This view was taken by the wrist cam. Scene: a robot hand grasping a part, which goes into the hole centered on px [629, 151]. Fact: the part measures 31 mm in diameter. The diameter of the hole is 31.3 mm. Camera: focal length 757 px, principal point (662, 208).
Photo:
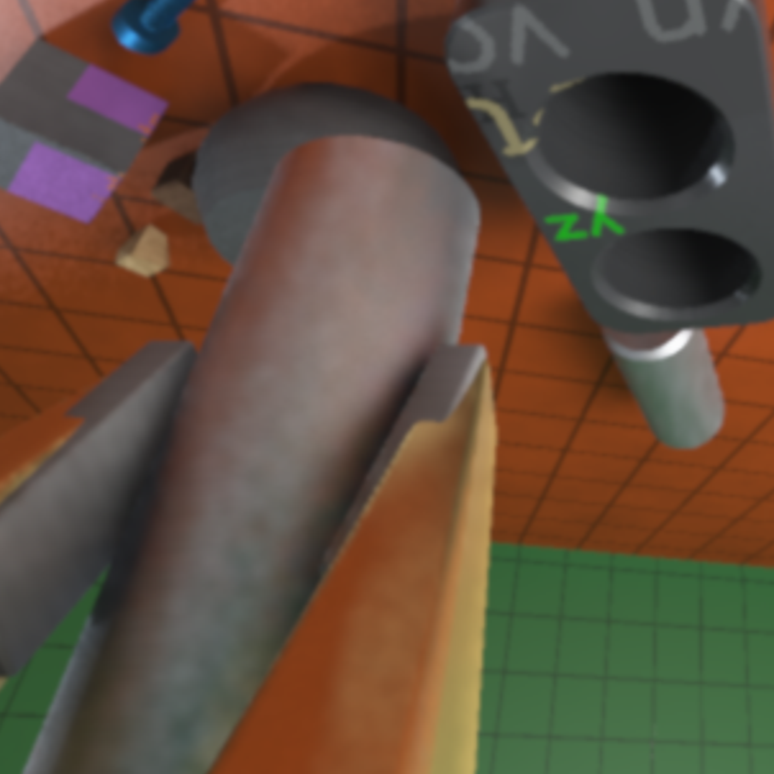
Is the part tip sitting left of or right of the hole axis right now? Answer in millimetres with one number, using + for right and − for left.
-37.3
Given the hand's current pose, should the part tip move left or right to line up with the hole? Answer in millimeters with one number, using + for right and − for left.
37.3
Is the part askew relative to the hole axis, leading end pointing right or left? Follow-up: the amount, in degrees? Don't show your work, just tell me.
1° left
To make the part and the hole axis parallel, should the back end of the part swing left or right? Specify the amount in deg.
1° left
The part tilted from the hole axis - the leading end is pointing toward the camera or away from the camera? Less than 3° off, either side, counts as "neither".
neither
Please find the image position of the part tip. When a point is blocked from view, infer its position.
(382, 195)
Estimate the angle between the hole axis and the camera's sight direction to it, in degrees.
48
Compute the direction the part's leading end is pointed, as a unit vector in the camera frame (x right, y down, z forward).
[-0.01, -0.78, 0.63]
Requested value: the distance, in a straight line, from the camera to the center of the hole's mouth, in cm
12.7 cm
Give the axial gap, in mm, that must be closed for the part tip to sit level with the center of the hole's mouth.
10.5 mm
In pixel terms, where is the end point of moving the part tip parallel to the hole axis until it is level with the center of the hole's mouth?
(397, 146)
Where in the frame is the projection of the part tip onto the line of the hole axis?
(626, 200)
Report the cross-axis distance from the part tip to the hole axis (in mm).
38.7
